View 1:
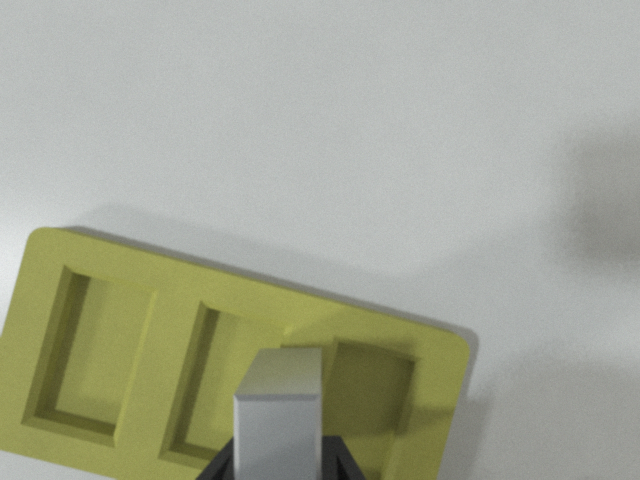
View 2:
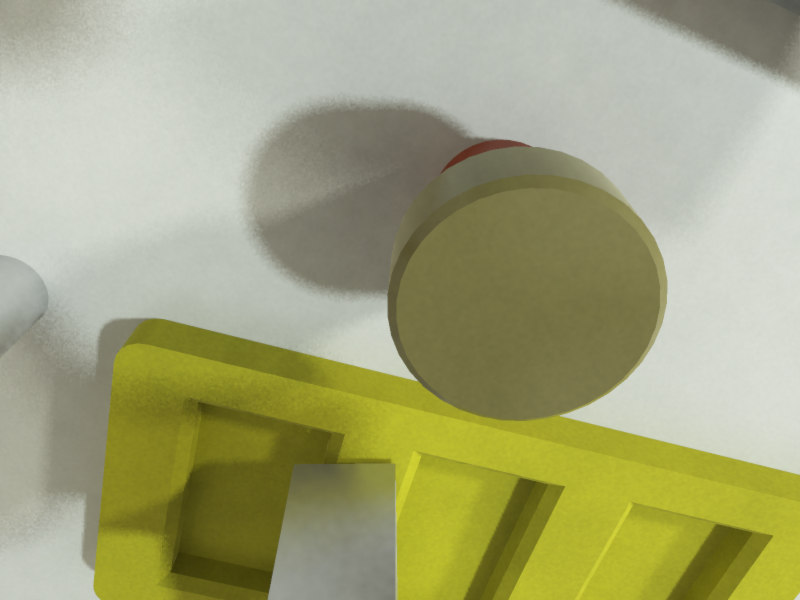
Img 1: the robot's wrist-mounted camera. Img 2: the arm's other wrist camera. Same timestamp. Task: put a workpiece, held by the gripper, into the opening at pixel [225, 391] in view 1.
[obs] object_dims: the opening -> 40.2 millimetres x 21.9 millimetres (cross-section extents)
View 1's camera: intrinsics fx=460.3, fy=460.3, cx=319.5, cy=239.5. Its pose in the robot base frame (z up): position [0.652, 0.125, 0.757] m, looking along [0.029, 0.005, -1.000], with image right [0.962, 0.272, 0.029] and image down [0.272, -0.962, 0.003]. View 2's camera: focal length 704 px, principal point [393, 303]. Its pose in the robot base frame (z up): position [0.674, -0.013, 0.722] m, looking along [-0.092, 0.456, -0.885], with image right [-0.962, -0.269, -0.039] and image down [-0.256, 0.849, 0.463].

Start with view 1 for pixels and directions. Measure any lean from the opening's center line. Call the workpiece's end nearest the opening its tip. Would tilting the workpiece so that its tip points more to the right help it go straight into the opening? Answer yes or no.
no
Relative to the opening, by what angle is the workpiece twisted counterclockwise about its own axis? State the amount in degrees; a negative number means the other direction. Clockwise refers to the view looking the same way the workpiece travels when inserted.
16
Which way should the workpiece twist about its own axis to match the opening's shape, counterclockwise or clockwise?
Clockwise
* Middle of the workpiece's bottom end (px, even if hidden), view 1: [291, 411]
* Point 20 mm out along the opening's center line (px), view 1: [209, 420]
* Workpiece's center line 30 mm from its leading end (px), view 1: [281, 468]
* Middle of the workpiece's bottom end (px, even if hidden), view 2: [349, 538]
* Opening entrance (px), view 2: [450, 561]
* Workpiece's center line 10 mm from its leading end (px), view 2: [345, 585]
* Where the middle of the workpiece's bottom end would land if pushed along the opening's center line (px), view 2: [349, 536]
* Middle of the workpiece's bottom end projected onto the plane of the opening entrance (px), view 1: [291, 410]
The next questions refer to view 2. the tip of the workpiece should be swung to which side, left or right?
right
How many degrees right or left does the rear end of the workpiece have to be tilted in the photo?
2° left.
